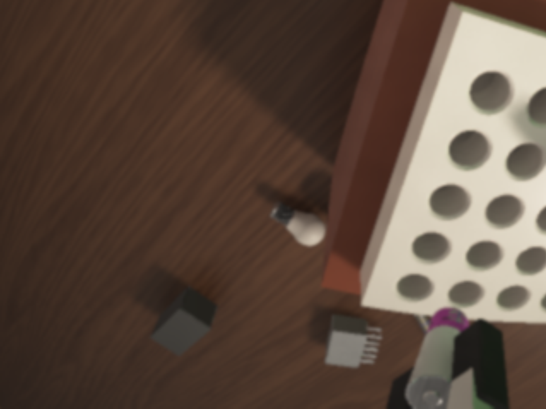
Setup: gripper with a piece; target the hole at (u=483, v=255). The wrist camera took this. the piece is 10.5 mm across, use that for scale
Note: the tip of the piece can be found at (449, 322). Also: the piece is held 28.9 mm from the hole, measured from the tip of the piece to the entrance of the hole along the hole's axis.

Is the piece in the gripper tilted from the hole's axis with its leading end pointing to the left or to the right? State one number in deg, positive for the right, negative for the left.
7
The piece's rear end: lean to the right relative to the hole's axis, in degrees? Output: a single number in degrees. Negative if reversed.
-7
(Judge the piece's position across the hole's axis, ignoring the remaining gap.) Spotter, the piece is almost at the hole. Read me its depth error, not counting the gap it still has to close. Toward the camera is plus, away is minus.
+4 mm
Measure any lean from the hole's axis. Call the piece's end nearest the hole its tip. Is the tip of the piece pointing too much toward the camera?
No
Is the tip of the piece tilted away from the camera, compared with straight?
Yes
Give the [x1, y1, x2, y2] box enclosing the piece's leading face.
[432, 307, 467, 337]
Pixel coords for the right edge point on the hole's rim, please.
(501, 250)
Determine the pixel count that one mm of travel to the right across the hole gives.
3.0
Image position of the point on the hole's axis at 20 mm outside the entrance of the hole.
(499, 294)
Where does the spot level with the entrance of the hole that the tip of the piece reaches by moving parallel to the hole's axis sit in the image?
(434, 261)
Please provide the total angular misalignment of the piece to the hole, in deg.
30
